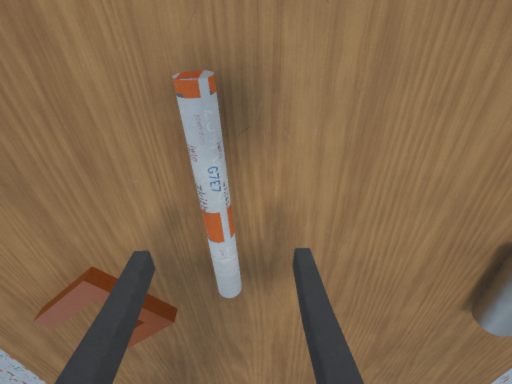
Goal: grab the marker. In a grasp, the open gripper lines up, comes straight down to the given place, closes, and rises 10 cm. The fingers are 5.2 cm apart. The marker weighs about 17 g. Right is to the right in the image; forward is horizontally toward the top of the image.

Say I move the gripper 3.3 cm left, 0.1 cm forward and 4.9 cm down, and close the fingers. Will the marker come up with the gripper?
No.

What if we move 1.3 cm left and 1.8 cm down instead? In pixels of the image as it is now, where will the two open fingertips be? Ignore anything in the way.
(135, 226) and (258, 224)

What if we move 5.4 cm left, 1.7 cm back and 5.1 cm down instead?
(88, 208) and (182, 207)

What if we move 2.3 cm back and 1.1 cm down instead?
(171, 274) and (285, 272)
